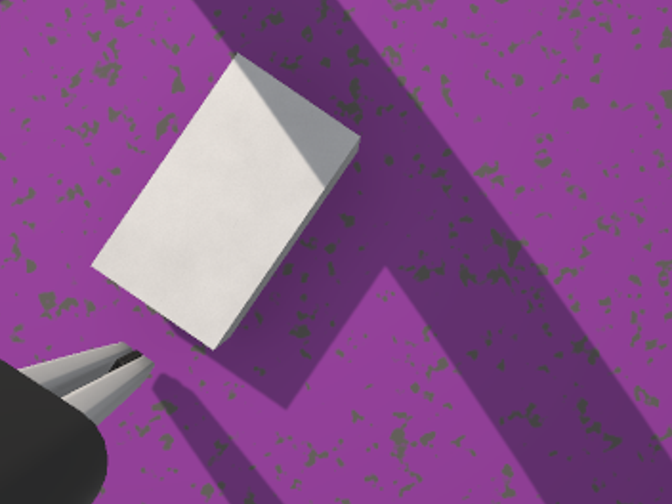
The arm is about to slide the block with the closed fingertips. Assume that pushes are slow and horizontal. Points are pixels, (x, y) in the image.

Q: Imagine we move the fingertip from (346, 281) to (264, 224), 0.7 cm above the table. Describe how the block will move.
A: It slides along with almost no turn.

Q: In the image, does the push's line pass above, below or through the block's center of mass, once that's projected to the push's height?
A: Through it

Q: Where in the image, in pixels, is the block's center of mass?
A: (233, 204)

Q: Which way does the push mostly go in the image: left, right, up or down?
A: left
